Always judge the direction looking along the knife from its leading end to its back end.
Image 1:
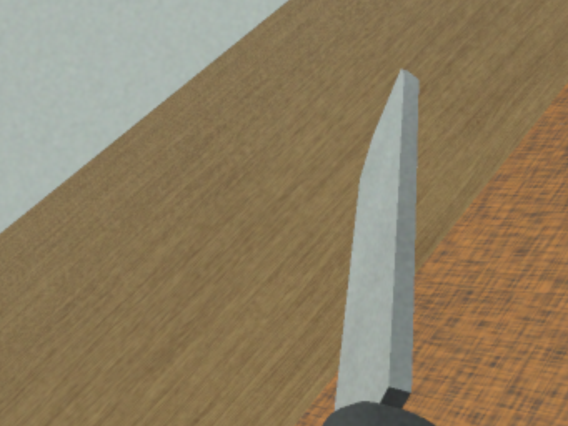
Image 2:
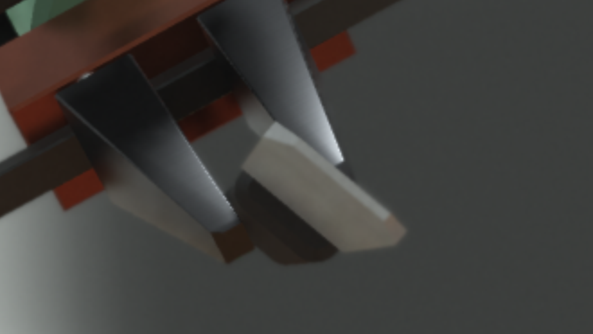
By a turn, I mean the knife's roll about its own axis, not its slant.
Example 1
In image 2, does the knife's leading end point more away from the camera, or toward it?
Toward
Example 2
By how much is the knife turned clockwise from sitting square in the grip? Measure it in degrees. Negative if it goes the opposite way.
-21
